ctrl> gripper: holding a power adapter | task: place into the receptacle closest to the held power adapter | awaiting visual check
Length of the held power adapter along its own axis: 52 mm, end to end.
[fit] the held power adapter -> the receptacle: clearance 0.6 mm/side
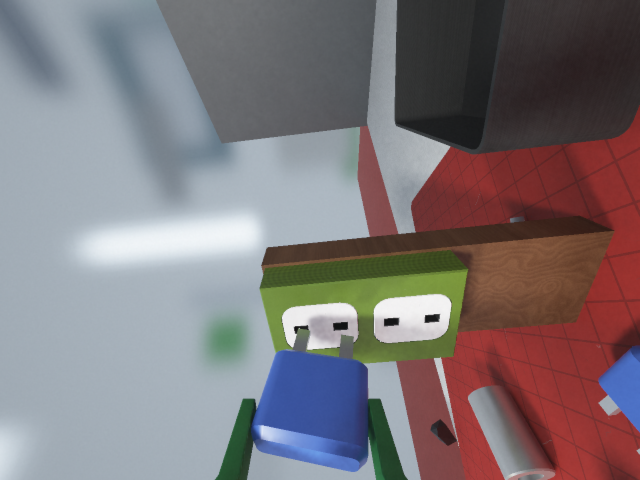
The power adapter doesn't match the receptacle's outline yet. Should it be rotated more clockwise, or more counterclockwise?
It should be rotated more counterclockwise.
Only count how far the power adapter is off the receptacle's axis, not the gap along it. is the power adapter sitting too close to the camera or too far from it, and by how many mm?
too close to the camera, 6.8 mm
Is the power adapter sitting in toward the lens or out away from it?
in
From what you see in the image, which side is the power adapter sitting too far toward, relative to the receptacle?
The right
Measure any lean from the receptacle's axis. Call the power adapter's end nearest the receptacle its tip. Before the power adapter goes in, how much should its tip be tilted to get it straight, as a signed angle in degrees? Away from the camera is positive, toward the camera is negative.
+3°
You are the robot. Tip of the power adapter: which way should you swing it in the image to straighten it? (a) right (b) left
b
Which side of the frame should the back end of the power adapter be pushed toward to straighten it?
Right
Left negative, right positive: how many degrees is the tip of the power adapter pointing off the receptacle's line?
10°
